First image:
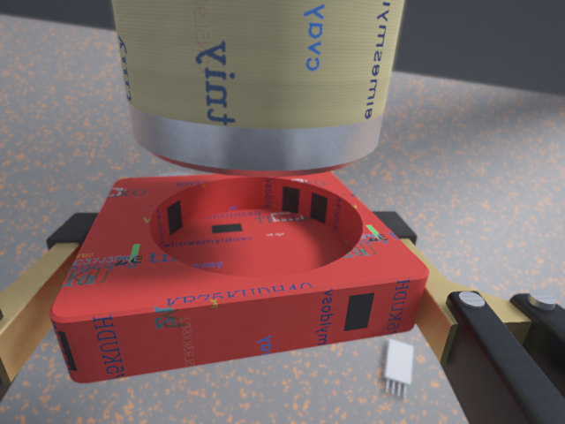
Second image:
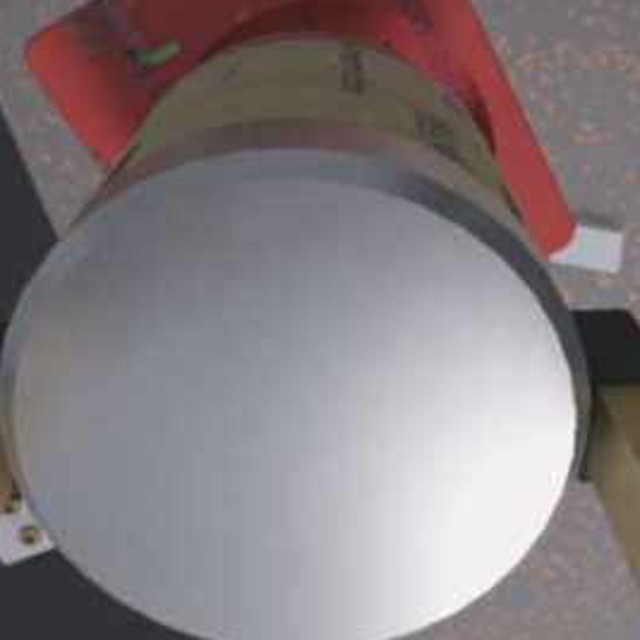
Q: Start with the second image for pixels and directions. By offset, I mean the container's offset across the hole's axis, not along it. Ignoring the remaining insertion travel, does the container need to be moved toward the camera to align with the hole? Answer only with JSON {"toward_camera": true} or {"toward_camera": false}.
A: {"toward_camera": true}

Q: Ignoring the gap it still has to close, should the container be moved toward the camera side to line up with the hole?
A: Yes

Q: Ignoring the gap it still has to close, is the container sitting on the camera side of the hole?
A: No

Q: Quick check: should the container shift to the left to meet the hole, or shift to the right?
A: It should shift to the right.

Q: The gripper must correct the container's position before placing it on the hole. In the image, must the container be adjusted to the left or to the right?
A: To the right
